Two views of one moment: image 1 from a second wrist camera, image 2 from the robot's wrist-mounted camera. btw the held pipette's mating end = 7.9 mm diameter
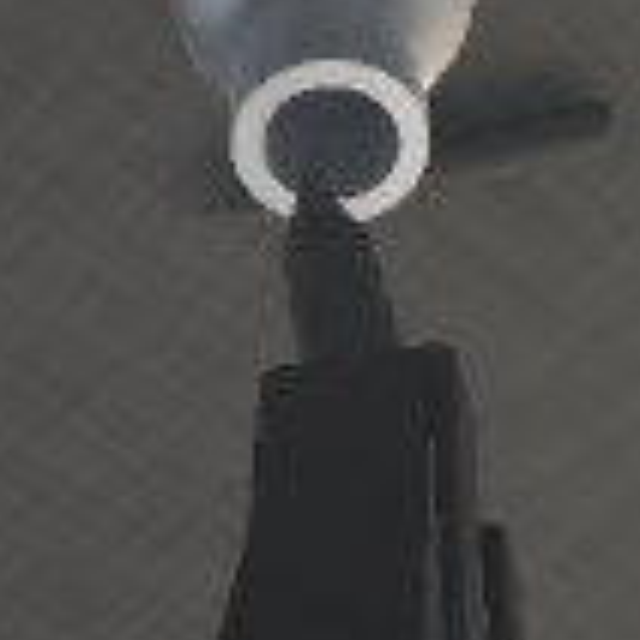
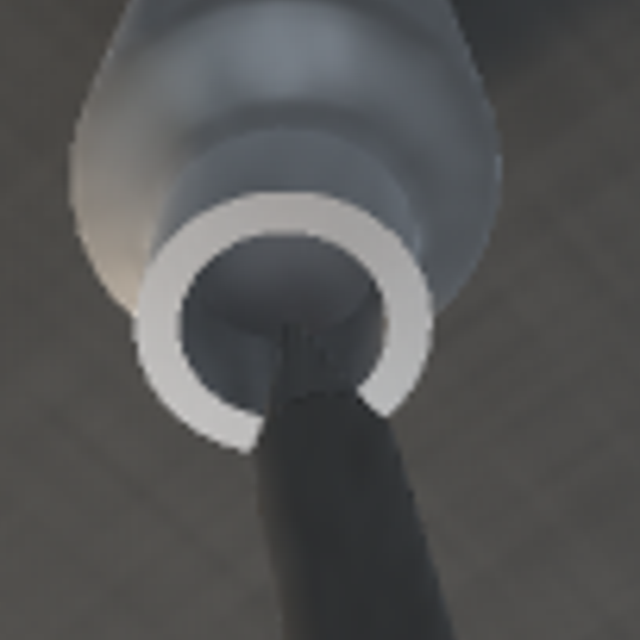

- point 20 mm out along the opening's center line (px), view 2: (281, 450)

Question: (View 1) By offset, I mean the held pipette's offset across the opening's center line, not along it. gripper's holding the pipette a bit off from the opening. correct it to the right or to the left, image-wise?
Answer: to the right

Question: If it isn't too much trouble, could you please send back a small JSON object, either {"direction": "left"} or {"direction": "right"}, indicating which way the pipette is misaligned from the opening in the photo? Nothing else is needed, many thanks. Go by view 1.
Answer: {"direction": "left"}
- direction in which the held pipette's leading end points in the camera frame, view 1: [-0.15, -0.30, 0.94]
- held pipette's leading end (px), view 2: (293, 332)
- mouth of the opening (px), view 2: (283, 327)
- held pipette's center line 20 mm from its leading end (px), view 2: (332, 494)

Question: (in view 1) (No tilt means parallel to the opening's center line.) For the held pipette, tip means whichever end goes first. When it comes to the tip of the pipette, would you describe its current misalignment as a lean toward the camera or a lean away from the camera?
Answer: Away

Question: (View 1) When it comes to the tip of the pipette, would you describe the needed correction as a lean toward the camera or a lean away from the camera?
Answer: Toward
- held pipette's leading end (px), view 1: (308, 177)
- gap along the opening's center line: 6.8 mm

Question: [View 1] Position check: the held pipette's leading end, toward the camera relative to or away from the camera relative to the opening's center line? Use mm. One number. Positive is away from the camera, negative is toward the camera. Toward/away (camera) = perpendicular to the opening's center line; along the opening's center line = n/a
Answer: -0.5
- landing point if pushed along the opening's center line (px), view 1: (307, 142)
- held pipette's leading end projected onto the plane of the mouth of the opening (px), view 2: (293, 296)
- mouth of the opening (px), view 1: (330, 145)
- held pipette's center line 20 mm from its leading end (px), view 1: (332, 275)
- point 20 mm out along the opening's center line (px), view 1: (337, 258)

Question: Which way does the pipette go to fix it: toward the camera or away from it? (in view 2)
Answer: Away from the camera, 2.4 mm.
